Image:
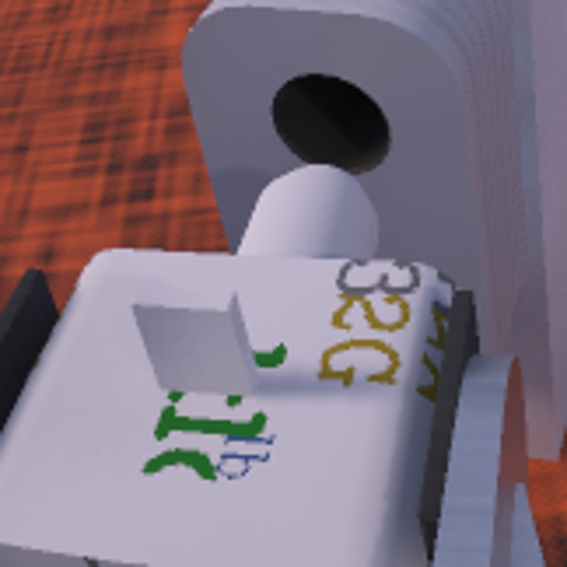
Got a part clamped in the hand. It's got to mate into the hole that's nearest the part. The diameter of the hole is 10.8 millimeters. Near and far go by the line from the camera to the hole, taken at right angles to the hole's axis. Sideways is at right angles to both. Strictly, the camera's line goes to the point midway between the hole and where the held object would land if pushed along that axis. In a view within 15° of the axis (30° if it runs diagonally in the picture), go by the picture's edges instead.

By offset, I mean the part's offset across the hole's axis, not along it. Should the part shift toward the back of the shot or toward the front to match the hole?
Toward the back
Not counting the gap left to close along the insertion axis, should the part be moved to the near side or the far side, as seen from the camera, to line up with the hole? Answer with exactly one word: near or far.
far
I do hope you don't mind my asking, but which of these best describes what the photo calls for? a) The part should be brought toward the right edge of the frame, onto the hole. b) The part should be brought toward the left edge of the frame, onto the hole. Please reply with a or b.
b
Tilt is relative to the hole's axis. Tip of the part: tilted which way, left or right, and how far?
5° to the left
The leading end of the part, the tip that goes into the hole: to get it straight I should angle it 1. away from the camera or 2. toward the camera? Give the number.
2
